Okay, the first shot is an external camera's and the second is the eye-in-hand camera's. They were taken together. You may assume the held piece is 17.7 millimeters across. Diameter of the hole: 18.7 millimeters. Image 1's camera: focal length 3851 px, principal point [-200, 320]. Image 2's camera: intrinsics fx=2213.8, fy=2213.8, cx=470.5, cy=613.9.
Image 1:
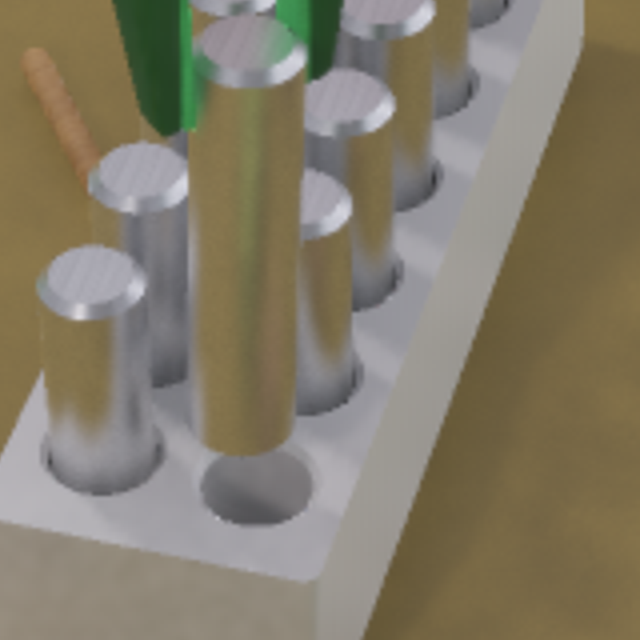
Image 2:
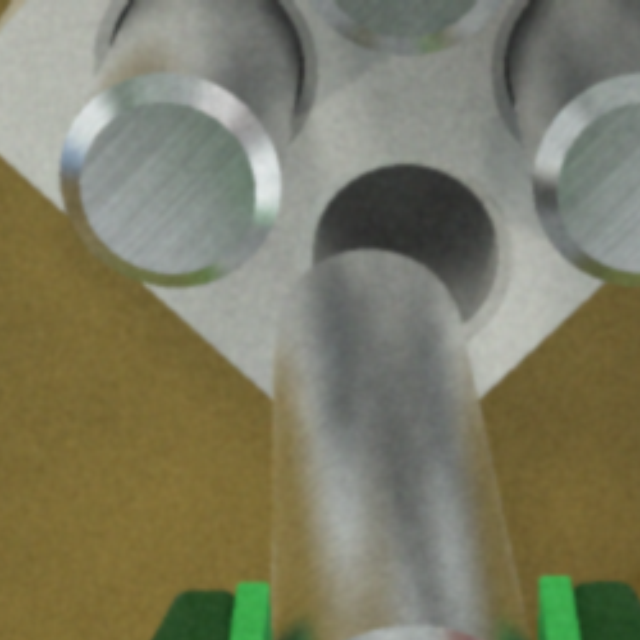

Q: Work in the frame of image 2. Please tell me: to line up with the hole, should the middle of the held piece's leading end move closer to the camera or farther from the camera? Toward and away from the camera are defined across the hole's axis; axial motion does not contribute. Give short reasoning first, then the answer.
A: Image 2: tip at [367, 334], hole at [405, 259]
Image 1: tip at [240, 427], hole at [256, 480]
Let g be the gap along the axis, d the offset away from image 2's camera, and s the offset to the right in image 2
s ≈ -3.6 mm
In image 2 it looks 6.8 mm out along the axis: 0.31 g + 0.95 d + 0.02 s = 6.8
In image 1 it looks 8.7 mm out along the axis: 0.71 g - 0.63 d + 0.32 s = 8.7
Solving: g = 15.7 mm, d = 2.1 mm
Final answer: closer
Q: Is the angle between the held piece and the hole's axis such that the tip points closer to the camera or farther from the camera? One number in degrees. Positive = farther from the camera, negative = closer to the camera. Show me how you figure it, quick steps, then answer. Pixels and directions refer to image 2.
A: Tip at [367, 334]
50 mm back along its center line: [392, 566]
If it were straight, that would be at [360, 569]
The difference has a component of 2.9 px closer to the camera
At about 12.21 px/mm, that's 2.9 / 12.21 = 0.2 mm
Its back end leans asin(0.2 / 50) = 0° that way
Final answer: 0
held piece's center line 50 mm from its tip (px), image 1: [245, 189]
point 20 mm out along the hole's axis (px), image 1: [253, 393]
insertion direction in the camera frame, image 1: [0.10, 0.73, 0.67]
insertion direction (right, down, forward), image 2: [-0.03, -0.46, 0.89]
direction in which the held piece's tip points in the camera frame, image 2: [-0.08, -0.45, 0.89]
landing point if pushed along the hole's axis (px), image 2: [369, 279]
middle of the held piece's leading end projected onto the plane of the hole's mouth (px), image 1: [243, 495]
